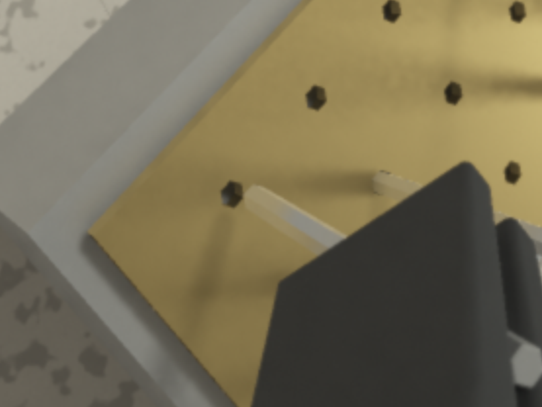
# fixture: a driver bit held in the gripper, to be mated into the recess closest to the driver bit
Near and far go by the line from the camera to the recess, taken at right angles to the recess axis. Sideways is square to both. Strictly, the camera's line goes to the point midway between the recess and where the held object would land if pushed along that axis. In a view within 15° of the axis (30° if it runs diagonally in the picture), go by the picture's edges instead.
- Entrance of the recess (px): (232, 194)
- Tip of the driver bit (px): (254, 197)
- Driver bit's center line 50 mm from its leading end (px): (444, 315)
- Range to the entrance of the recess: 16.8 cm
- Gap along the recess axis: 7.2 mm
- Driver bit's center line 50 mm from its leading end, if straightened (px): (504, 313)
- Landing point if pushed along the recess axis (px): (230, 186)

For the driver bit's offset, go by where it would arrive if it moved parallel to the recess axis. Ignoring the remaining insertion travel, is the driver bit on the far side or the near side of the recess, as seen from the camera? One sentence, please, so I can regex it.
It is on the near side.

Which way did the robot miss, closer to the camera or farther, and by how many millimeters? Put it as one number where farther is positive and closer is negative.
-0.8 mm

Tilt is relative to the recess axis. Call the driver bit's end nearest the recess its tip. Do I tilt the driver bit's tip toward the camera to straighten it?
Yes.
